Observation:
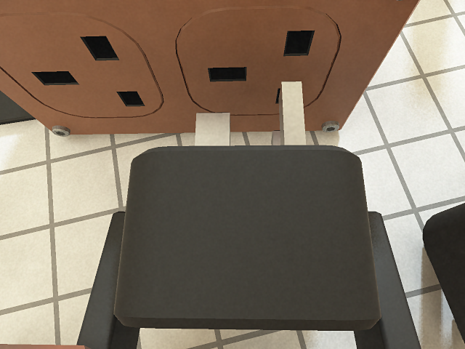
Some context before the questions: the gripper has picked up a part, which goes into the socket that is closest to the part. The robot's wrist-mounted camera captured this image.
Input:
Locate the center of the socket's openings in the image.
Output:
[255, 74]

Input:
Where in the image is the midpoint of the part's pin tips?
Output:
[244, 114]

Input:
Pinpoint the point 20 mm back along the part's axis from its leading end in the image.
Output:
[244, 194]

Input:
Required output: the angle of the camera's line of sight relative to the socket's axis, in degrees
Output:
54.1

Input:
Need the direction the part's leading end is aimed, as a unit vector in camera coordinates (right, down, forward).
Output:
[0.01, -0.95, 0.32]

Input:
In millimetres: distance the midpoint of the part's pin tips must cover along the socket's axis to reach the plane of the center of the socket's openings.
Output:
13.7 mm

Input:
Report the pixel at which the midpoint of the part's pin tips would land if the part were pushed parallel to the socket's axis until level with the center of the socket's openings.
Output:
[243, 67]

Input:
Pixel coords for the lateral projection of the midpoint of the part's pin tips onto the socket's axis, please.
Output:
[257, 120]

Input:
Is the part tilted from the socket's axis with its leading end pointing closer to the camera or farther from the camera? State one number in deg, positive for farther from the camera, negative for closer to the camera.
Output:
0.0

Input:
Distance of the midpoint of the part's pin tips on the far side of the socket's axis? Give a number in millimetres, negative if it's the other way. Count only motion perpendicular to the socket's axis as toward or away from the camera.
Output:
-2.9

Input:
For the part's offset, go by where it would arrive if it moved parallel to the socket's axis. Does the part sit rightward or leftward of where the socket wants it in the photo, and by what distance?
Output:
Leftward, 3.1 mm

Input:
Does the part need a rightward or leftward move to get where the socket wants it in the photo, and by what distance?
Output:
Rightward, 3.1 mm

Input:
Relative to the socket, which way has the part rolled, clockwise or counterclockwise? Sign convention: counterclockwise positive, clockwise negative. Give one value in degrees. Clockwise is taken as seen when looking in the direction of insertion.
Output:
0.0

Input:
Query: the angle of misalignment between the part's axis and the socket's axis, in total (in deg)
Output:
0.4
